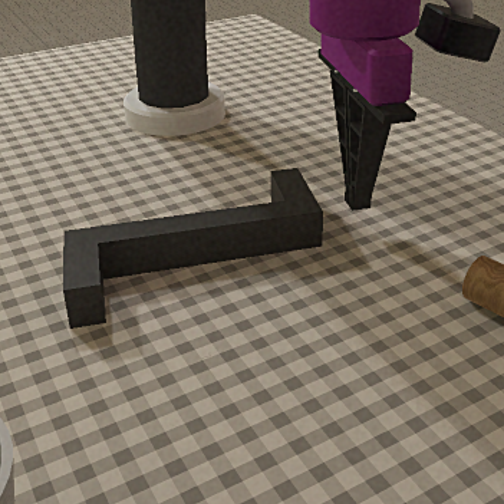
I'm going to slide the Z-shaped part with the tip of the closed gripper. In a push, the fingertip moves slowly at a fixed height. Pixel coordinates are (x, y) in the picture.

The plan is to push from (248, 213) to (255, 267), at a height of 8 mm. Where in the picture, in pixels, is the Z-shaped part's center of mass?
(197, 238)

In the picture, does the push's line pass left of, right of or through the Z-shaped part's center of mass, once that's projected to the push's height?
Right of it

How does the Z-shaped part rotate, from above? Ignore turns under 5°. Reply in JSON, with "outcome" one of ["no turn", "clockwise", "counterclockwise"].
{"outcome": "clockwise"}
